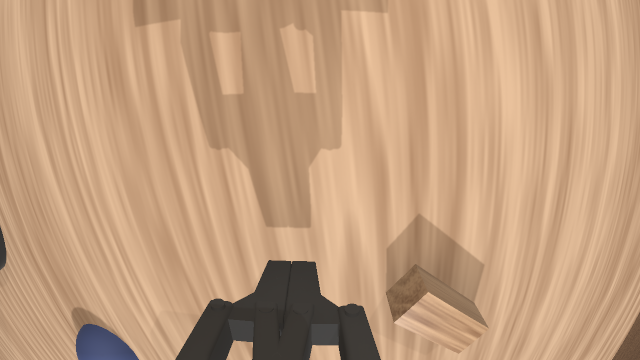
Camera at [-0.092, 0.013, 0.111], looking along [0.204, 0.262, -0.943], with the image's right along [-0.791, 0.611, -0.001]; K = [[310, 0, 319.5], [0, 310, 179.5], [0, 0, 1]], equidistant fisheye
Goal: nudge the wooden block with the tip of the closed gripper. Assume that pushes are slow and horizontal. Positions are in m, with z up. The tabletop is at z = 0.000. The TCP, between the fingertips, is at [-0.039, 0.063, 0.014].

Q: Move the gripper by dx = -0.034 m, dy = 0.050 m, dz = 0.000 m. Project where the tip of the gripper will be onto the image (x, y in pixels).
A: [427, 301]

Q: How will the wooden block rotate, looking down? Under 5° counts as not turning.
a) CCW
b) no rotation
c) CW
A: c

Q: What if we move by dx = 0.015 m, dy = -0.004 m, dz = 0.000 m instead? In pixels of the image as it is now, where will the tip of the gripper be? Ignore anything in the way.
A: [257, 281]

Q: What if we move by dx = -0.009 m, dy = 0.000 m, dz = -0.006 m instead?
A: [310, 251]

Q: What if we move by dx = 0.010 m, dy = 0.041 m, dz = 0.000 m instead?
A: [333, 337]
